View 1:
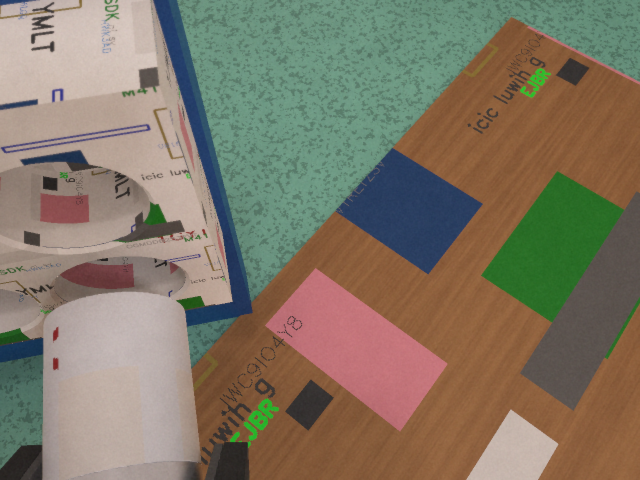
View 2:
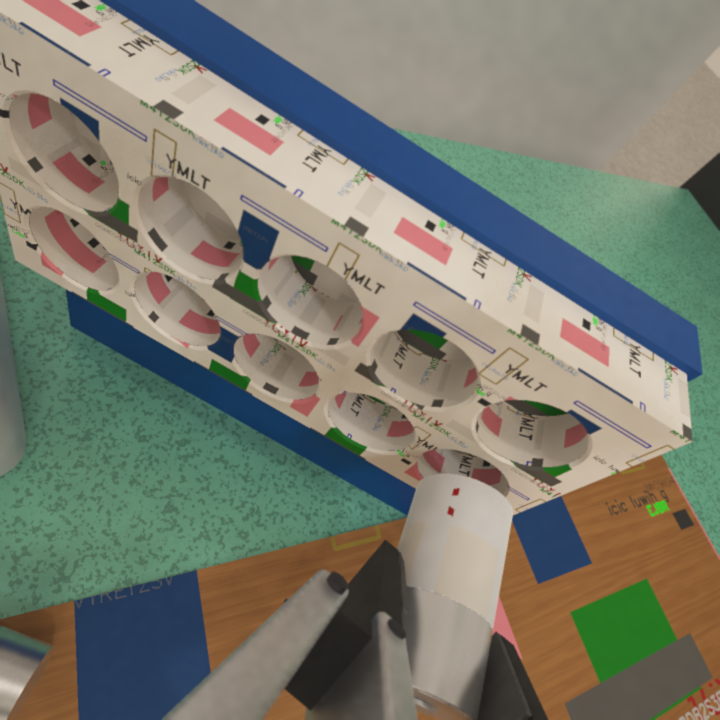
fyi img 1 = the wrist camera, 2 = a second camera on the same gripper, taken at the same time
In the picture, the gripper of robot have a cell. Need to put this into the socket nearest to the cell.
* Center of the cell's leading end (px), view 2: (463, 500)
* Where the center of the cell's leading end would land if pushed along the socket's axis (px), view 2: (470, 472)
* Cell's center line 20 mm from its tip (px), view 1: (121, 398)
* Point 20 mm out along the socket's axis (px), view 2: (447, 527)
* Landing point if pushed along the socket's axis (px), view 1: (114, 277)
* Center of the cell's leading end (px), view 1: (117, 319)
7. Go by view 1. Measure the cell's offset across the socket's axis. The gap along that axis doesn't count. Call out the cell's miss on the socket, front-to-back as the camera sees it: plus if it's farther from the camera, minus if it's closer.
-6.7 mm
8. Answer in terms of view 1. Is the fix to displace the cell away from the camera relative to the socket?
Yes
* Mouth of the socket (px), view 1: (122, 287)
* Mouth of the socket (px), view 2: (460, 478)
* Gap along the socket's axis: 11.6 mm
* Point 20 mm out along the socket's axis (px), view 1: (126, 359)
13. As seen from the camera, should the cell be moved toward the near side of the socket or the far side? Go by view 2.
far
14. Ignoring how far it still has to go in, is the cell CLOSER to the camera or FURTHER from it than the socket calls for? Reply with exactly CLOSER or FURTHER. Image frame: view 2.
CLOSER
